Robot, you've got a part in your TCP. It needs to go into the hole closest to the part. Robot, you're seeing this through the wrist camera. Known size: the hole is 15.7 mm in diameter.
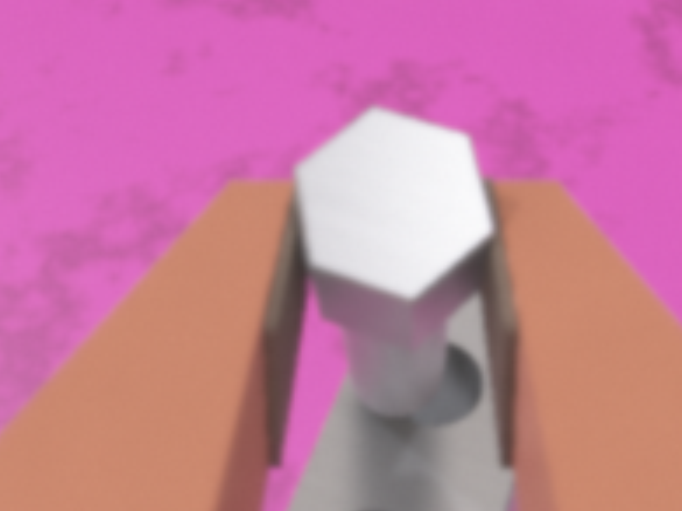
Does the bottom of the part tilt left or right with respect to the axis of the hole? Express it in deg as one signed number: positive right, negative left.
0
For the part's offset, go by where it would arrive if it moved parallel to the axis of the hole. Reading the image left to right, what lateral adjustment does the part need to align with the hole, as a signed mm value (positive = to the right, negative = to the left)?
+6 mm
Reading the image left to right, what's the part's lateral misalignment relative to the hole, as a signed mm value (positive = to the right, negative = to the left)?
-6 mm
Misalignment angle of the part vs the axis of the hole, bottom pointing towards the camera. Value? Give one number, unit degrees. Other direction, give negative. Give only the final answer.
-20
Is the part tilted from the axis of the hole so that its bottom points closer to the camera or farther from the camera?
farther
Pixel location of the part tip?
[396, 366]
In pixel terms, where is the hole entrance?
[435, 381]
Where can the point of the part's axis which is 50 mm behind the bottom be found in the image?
[393, 263]
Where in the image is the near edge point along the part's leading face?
[395, 416]
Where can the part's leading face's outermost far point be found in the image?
[397, 319]
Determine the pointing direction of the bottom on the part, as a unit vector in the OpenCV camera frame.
[0.00, 0.55, 0.84]
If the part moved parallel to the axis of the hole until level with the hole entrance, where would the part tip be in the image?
[396, 383]
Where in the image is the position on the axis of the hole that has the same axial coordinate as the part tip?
[436, 364]
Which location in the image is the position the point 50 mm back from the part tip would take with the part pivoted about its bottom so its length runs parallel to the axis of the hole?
[394, 140]
